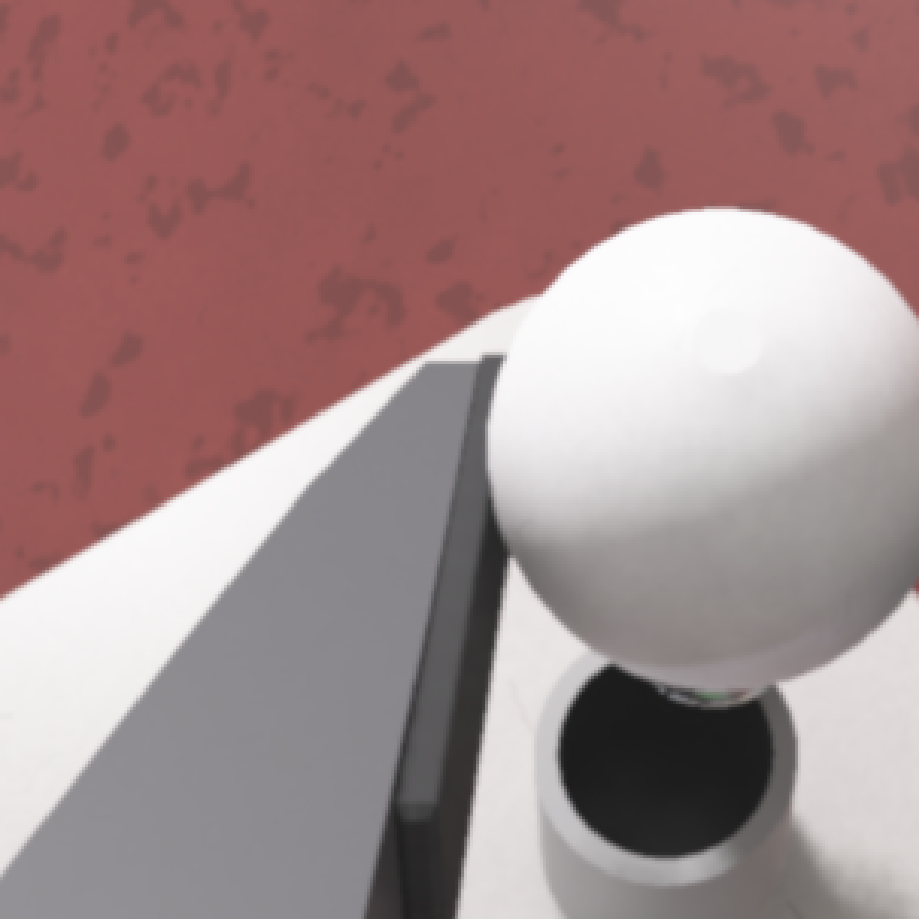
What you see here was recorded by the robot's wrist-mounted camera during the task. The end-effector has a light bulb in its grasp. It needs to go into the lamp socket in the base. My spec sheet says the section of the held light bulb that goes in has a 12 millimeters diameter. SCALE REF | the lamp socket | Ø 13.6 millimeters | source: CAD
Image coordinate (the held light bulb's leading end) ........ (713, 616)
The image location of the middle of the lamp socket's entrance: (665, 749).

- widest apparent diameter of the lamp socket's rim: 217 px
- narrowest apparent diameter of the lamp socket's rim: 211 px
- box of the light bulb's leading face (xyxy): [622, 529, 803, 708]
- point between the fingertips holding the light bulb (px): (721, 419)
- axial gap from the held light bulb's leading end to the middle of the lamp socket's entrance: 3.6 mm
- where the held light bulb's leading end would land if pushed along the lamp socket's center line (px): (711, 643)
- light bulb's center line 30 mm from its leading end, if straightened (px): (731, 343)
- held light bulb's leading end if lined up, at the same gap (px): (666, 723)
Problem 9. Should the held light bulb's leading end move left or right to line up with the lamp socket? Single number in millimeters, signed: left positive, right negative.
2.5
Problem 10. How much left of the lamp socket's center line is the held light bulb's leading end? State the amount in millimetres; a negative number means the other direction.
-2.5
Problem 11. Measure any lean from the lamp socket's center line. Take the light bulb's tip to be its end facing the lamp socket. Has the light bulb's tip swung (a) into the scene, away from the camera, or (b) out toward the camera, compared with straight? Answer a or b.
a
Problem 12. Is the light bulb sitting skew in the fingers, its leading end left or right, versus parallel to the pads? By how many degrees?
left, 1°
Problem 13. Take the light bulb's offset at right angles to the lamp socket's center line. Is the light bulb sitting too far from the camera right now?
Yes
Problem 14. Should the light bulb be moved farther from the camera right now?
No
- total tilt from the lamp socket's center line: 8°
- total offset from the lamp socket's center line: 7.6 mm
